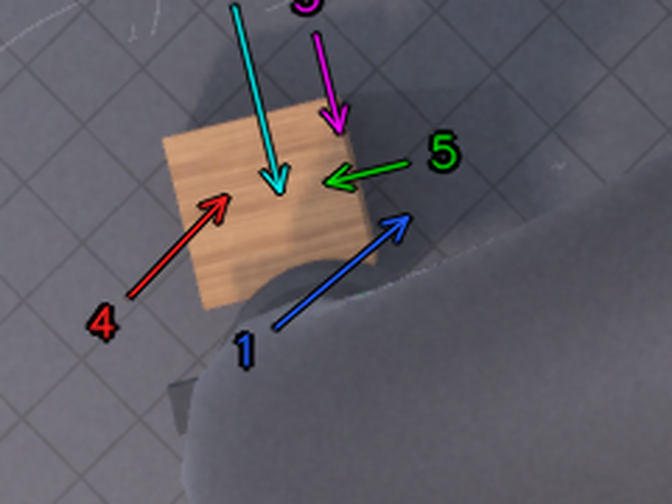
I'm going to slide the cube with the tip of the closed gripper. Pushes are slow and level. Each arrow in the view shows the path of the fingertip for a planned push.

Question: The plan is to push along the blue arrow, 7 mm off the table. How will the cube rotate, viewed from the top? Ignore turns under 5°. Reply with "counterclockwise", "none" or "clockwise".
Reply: counterclockwise
